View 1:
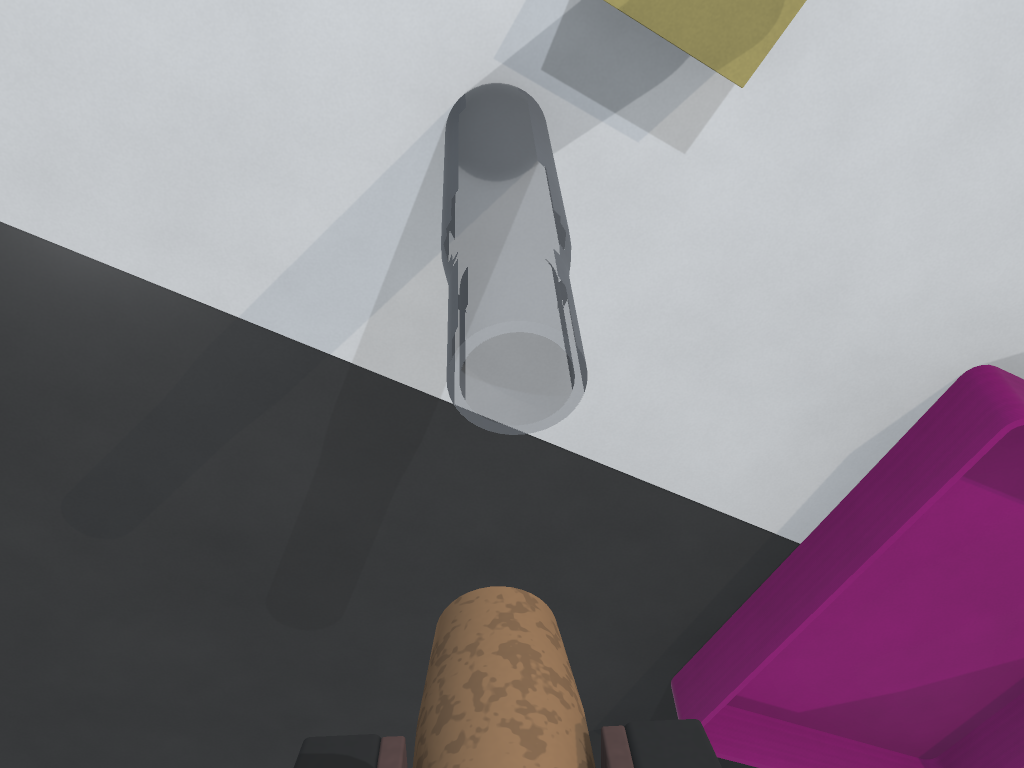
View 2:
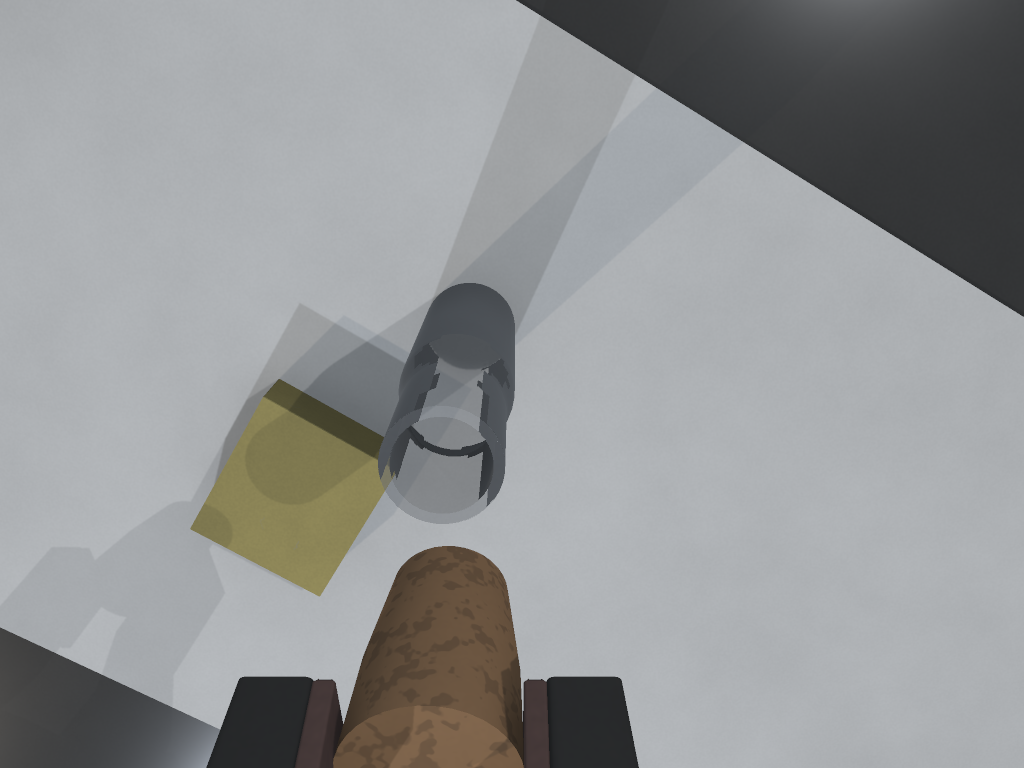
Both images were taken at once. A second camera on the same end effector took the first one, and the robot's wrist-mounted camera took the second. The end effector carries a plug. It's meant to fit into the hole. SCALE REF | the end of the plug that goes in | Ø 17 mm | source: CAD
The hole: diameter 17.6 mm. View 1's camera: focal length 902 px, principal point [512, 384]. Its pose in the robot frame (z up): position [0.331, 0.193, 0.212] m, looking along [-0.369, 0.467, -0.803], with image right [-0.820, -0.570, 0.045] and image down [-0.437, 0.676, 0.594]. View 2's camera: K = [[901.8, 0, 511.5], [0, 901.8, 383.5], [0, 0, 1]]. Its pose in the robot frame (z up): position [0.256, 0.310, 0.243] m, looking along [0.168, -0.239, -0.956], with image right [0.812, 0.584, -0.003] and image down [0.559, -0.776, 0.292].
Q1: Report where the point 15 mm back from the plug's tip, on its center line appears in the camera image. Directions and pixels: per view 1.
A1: [502, 742]

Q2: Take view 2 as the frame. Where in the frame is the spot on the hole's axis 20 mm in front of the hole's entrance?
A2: [431, 517]

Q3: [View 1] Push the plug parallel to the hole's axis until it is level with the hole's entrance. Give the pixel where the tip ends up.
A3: [487, 392]

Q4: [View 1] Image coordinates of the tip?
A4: [496, 633]

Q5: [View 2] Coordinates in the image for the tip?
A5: [450, 593]

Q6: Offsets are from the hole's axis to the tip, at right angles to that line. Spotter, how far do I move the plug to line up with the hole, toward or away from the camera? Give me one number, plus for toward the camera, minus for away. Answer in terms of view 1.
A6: +2.0 mm

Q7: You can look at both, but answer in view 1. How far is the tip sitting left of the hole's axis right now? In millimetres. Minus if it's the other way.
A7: 4.7

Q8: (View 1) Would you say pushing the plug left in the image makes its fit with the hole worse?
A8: Yes

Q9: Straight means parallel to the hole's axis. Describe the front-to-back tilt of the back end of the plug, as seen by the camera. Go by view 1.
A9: Leaning toward the camera

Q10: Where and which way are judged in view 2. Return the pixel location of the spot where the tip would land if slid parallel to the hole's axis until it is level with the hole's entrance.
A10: [468, 454]

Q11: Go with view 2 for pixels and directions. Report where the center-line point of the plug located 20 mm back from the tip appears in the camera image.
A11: [435, 721]

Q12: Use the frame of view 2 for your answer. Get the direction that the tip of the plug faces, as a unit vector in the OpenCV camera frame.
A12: [0.01, -0.43, 0.90]

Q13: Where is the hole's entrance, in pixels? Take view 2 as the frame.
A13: [441, 466]

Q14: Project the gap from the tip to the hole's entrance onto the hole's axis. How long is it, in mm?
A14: 45.3 mm

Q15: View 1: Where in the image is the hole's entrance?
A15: [517, 380]

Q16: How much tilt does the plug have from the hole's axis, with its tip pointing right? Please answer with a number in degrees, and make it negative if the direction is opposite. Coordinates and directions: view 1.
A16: -1

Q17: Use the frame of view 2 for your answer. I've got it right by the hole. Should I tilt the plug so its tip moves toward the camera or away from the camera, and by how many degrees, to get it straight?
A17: Tip away from the camera, 8°

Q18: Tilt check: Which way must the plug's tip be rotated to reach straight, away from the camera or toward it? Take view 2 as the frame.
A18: The tip must be rotated 8° away from the camera.
